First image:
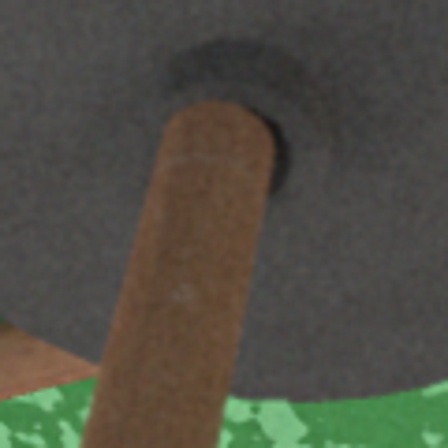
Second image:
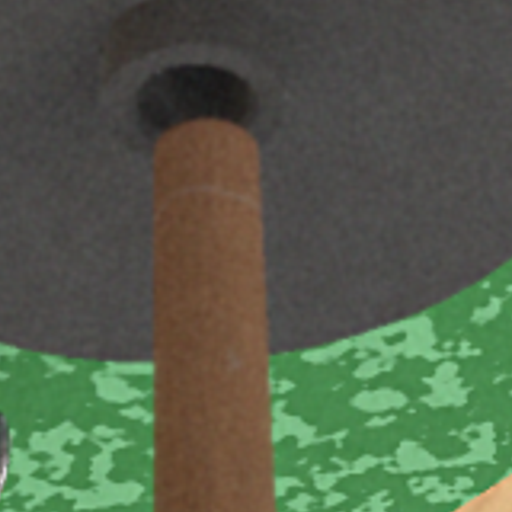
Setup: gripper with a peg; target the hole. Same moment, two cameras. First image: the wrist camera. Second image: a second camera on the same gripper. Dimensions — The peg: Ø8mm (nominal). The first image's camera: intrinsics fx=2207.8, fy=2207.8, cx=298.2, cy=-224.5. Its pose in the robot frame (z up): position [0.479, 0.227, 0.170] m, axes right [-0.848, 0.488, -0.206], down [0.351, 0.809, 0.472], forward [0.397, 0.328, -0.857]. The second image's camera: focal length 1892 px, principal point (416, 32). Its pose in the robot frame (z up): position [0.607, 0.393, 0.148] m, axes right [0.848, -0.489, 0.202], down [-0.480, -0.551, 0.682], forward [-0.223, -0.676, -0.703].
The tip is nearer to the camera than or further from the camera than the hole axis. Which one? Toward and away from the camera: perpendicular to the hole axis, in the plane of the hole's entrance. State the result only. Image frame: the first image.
Nearer
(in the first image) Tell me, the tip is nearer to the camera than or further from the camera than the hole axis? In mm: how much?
Nearer, 3 mm
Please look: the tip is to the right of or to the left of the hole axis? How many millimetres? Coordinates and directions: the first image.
Left, 1 mm
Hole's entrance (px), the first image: (231, 161)
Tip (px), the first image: (217, 148)
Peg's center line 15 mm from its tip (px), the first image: (187, 280)
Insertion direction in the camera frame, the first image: [0.10, -0.42, 0.90]
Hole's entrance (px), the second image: (193, 106)
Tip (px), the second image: (205, 153)
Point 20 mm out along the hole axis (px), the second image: (198, 327)
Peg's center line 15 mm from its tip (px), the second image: (209, 317)
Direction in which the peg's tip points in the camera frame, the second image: [-0.09, -0.74, 0.67]
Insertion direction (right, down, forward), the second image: [-0.09, -0.74, 0.67]
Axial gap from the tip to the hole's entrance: 2 mm
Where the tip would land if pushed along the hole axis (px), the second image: (204, 129)
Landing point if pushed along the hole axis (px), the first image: (222, 129)
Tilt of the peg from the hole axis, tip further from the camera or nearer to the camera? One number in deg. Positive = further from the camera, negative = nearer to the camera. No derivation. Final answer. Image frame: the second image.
0
